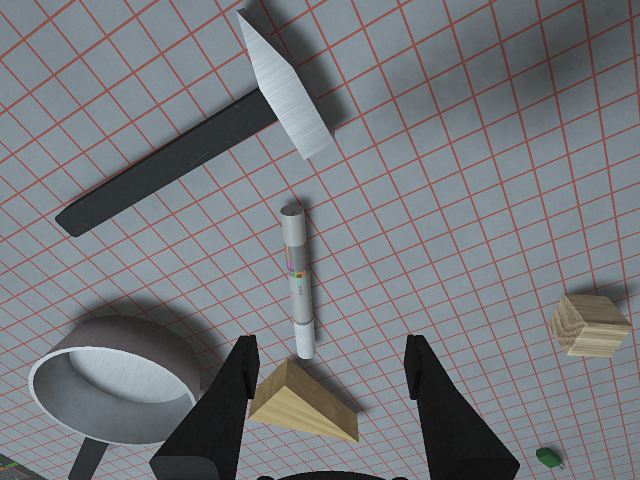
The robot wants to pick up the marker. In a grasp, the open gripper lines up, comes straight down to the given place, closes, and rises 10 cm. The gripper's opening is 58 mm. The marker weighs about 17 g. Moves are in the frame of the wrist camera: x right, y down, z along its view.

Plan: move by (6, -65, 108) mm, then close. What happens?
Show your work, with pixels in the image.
Open fingertips: (292, 207) and (378, 206)
Their height above the table: 6 mm
Way in: a finger hits the marker at (290, 215).
Answer: A finger hits the marker on the way in.

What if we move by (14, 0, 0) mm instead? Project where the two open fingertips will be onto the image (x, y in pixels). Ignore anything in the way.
(293, 348) and (440, 348)

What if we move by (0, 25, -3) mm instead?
(257, 415) and (406, 416)
